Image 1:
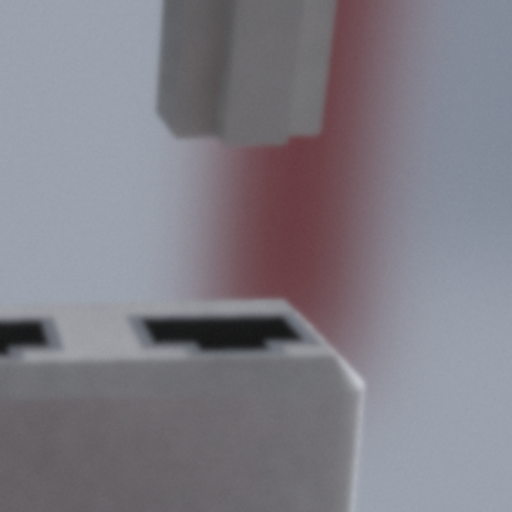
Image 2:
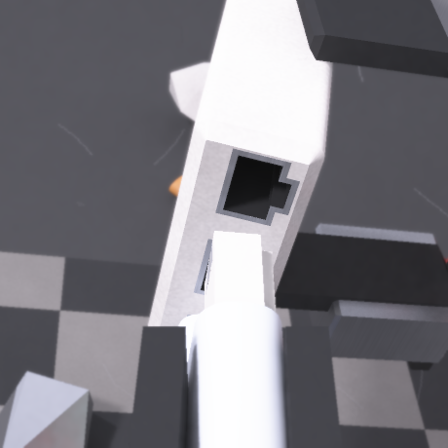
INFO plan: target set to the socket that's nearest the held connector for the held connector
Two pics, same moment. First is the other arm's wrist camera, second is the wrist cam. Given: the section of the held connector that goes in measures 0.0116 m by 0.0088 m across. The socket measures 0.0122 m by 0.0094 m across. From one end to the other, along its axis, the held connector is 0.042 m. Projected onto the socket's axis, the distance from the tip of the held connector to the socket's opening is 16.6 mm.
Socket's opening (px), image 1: (220, 330)
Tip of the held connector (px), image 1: (236, 125)
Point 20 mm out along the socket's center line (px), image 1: (233, 84)
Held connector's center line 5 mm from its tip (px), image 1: (241, 62)
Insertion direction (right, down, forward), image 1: [0.01, 0.95, 0.33]
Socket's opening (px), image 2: (252, 188)
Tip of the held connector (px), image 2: (231, 258)
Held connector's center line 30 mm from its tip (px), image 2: (235, 440)
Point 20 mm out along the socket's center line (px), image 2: (236, 281)
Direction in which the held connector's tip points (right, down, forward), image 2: [-0.02, -0.69, 0.73]
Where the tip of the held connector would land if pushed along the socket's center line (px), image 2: (245, 183)
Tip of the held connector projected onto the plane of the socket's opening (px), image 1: (225, 325)
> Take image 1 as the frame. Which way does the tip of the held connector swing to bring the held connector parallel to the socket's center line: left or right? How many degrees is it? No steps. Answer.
Right, 2 deg
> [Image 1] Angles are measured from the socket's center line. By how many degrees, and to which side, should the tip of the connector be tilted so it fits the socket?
2° to the right
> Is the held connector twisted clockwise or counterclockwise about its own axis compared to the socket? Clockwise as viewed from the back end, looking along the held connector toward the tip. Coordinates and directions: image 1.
Counterclockwise
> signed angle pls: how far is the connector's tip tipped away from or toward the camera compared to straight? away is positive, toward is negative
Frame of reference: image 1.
+8°
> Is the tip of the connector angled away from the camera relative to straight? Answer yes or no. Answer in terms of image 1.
yes
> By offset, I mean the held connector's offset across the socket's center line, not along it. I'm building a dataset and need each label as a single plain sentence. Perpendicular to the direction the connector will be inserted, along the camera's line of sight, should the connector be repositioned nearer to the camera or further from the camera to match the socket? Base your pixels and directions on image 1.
It should be repositioned nearer to the camera.
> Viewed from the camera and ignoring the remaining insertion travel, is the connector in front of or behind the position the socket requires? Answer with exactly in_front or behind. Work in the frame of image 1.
behind
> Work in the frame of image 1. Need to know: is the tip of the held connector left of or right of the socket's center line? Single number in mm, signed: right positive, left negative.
+0.4
